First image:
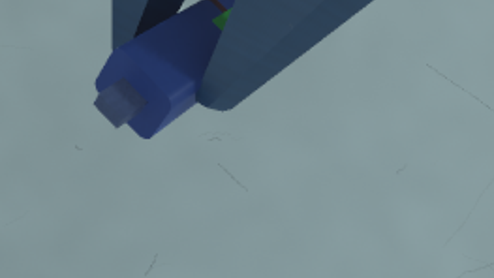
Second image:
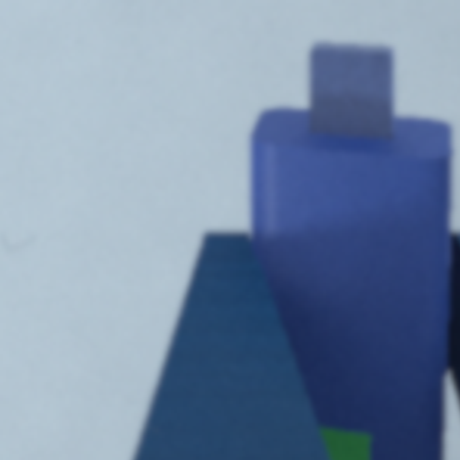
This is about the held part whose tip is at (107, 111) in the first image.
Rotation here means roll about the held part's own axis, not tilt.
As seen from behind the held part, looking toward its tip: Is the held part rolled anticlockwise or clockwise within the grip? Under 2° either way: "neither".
Anticlockwise
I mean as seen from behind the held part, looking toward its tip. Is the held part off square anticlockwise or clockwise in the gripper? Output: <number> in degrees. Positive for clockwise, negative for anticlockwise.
-23
